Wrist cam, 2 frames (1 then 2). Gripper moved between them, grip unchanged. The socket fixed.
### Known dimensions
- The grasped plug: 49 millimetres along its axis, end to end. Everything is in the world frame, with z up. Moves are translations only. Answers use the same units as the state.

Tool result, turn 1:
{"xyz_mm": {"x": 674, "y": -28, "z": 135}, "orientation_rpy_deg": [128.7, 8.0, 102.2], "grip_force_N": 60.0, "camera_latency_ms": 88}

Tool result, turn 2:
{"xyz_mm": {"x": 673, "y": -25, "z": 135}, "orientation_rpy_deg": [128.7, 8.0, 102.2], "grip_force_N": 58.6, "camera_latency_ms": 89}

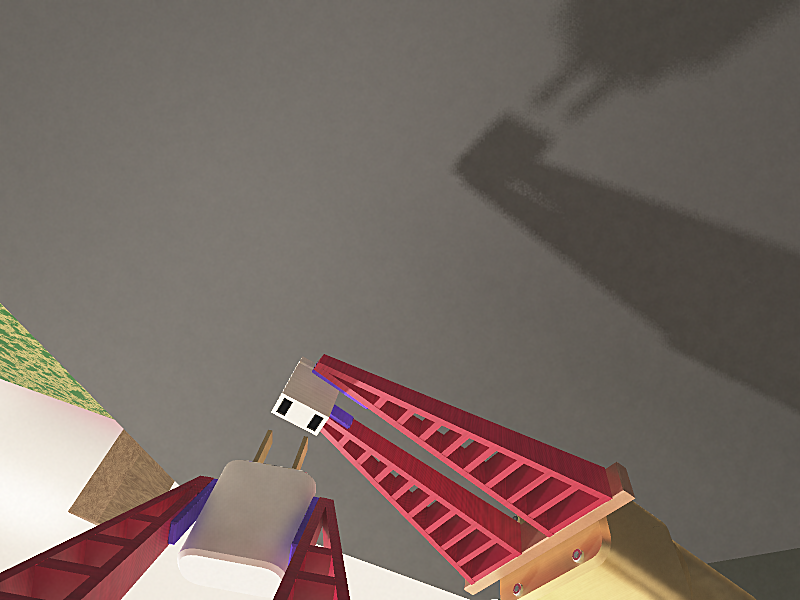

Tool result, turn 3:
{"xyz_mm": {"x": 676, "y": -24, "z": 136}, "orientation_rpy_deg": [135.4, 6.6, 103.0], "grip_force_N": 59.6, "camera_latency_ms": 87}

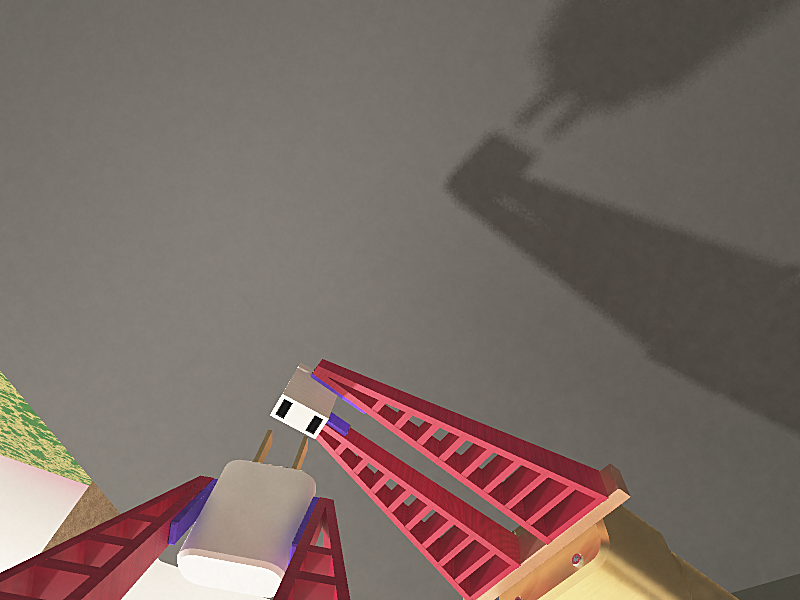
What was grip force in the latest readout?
59.6 N
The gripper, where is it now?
{"x": 676, "y": -24, "z": 136}
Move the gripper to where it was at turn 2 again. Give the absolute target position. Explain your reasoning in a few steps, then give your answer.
Now at {"x": 676, "y": -24, "z": 136}
Move by {"x": -3, "y": -1, "z": -1}
x: 676 - 3 = 673
y: -24 - 1 = -25
z: 136 - 1 = 135
So: {"x": 673, "y": -25, "z": 135}
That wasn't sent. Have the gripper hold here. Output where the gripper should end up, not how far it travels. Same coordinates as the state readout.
{"x": 676, "y": -24, "z": 136}
